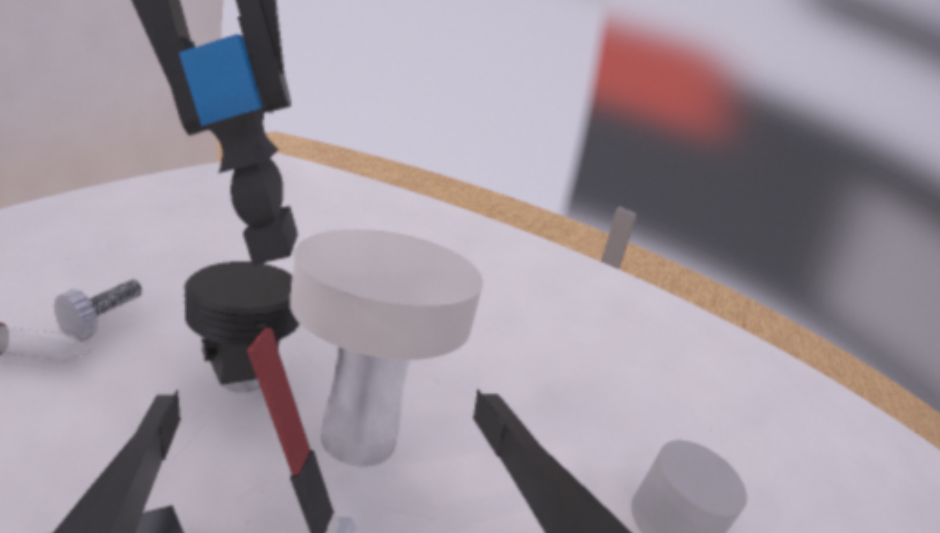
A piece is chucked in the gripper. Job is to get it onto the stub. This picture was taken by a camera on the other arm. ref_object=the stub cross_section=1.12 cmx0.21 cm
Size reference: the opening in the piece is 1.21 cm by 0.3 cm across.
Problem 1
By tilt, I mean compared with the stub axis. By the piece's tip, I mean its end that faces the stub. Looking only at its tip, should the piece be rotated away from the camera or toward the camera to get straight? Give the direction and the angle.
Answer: Toward the camera, 2°
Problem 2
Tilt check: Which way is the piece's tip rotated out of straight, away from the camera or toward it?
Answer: The tip is rotated 2° away from the camera.
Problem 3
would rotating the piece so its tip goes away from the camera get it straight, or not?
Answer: no
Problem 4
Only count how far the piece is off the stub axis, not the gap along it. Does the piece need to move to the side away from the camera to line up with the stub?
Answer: No
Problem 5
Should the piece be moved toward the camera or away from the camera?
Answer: toward the camera
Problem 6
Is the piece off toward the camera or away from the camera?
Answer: away from the camera
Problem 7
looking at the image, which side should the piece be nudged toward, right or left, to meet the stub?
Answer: left
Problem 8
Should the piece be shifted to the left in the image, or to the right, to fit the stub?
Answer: It should be shifted to the left.
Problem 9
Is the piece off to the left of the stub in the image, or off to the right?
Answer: It's off to the right.
